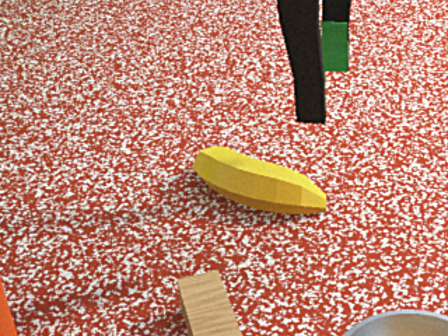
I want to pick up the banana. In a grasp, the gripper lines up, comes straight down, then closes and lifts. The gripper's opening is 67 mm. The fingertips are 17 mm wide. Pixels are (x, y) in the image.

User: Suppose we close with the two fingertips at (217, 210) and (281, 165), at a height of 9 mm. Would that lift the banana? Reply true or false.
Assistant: true
